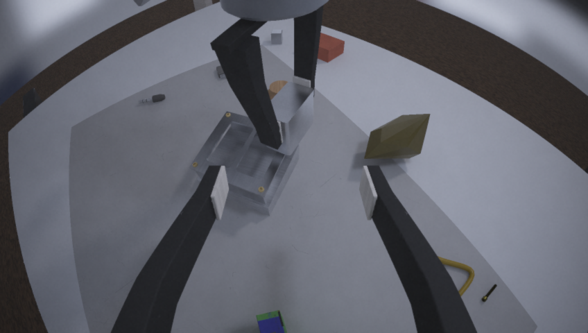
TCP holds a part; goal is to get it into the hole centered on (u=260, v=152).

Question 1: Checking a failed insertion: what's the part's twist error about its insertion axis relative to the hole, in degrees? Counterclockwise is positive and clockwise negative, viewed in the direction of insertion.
-6°
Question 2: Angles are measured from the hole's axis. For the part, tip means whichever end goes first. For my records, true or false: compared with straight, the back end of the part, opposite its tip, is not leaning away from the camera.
False
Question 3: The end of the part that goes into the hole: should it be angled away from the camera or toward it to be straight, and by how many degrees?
Away from the camera, 5°
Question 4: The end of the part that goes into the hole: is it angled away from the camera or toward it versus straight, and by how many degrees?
Toward the camera, 5°
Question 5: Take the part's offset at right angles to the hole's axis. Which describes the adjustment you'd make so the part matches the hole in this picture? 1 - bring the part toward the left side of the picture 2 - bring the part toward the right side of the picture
1
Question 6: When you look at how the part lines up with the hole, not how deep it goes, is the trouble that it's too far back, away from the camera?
Yes
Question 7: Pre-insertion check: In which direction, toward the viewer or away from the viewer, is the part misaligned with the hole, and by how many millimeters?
Away from the viewer, 15.6 mm
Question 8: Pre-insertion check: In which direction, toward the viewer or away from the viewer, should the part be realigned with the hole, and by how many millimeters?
Toward the viewer, 15.6 mm
